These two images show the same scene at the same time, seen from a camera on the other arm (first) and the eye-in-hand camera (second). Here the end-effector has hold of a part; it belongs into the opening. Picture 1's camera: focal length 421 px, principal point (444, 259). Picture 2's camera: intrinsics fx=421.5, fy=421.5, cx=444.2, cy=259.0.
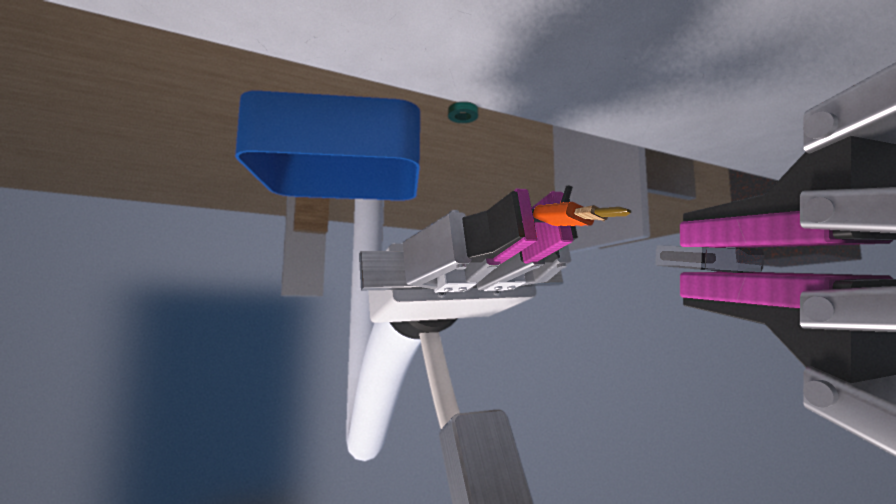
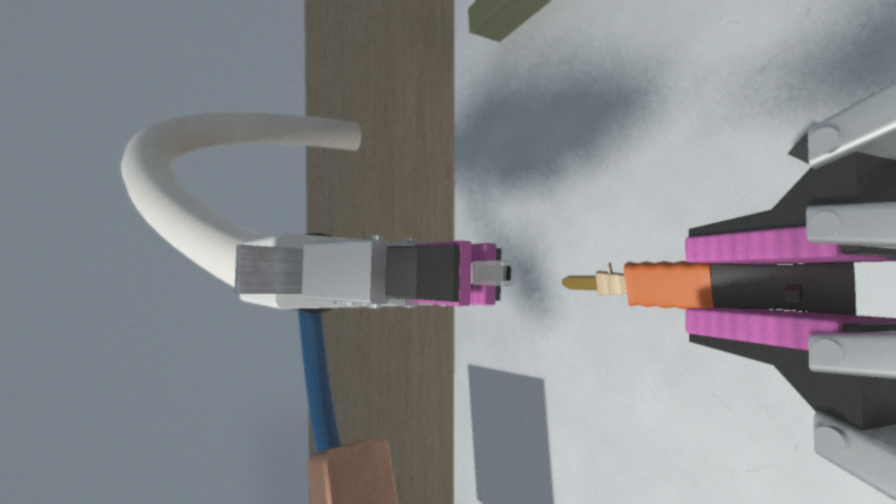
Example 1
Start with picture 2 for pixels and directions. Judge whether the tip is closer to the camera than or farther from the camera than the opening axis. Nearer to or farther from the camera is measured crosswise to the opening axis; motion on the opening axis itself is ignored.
farther
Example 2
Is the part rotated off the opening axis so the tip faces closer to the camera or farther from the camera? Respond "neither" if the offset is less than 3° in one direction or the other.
neither
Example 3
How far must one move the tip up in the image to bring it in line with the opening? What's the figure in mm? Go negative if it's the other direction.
2.7
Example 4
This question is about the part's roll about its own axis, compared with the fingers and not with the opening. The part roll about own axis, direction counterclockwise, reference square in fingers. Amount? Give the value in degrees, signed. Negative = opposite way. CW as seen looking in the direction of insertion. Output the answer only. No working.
17.5
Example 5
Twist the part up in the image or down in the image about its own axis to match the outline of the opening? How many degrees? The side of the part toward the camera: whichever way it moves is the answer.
up, 17.5°
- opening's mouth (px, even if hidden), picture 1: (666, 255)
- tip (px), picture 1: (629, 211)
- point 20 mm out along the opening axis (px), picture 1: (614, 252)
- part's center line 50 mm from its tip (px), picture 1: (536, 216)
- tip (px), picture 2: (562, 282)
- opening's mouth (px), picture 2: (508, 273)
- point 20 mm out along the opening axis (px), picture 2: (562, 273)
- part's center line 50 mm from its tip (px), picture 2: (746, 286)
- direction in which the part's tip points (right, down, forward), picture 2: [-0.68, 0.02, 0.74]
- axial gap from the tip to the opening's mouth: 11.9 mm
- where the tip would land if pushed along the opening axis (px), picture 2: (532, 281)
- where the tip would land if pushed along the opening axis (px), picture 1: (662, 209)
